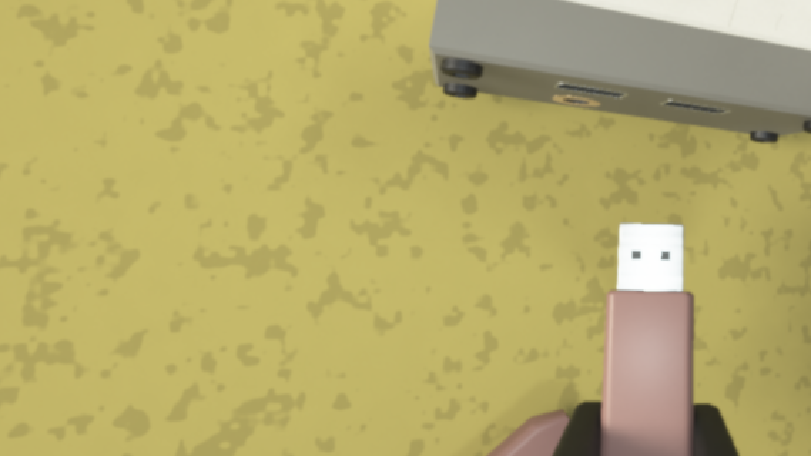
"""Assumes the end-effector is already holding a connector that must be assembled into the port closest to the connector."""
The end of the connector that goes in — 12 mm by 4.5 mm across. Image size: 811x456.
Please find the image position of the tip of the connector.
(651, 224)
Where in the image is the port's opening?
(695, 107)
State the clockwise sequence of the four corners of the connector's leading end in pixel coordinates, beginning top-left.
(619, 222), (684, 224), (682, 226), (620, 224)
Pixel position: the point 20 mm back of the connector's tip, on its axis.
(649, 337)
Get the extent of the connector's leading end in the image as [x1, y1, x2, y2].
[619, 222, 684, 226]
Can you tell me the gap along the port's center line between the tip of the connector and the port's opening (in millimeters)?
23.9 mm
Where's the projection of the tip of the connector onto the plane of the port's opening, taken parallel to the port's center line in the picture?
(664, 101)
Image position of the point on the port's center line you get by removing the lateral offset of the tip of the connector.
(684, 227)
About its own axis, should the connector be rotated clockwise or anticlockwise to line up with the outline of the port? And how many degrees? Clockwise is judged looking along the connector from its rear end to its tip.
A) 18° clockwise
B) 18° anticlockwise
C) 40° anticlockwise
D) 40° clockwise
A
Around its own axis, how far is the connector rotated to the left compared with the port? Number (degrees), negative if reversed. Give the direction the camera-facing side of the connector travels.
+18
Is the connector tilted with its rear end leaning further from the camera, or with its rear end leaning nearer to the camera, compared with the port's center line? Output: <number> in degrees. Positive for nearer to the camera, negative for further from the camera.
+5
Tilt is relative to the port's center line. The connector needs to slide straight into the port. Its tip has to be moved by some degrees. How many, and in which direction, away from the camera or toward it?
5 degrees, toward the camera.
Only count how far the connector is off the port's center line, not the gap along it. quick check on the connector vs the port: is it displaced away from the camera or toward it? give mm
toward the camera, 3.4 mm
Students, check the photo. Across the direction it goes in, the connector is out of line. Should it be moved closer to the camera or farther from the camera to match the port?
Farther
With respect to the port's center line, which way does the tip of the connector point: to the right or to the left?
Left
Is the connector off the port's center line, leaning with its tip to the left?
Yes
